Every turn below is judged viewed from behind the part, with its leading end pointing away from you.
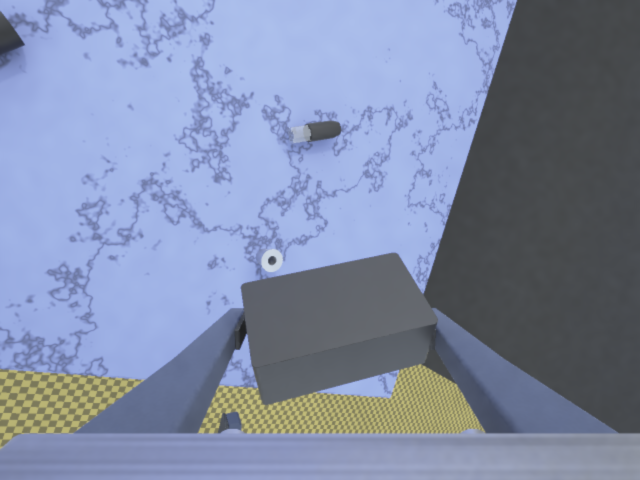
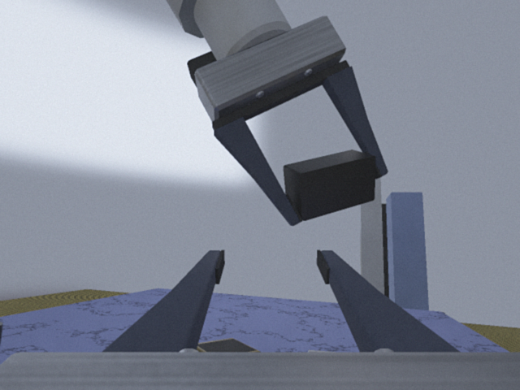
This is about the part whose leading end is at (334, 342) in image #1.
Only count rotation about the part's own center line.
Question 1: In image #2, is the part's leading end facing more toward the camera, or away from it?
toward
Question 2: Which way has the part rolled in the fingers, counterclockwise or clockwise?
counterclockwise
